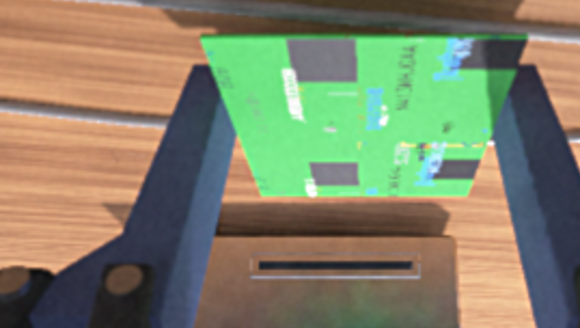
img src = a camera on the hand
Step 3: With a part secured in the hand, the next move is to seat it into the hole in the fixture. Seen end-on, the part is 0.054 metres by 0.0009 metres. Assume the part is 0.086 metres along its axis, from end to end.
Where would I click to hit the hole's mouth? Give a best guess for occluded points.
(335, 265)
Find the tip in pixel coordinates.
(364, 195)
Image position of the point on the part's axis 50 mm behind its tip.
(364, 121)
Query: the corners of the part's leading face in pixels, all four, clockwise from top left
(267, 193), (461, 193), (461, 197), (267, 197)
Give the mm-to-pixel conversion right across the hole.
2.7
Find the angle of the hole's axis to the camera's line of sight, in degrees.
12°
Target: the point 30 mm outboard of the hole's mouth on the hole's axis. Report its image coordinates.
(332, 244)
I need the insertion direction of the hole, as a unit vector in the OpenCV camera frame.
[0.00, 0.54, 0.84]
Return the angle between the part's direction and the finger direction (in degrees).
63°
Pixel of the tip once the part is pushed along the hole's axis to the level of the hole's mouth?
(364, 267)
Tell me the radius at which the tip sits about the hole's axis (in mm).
11 mm
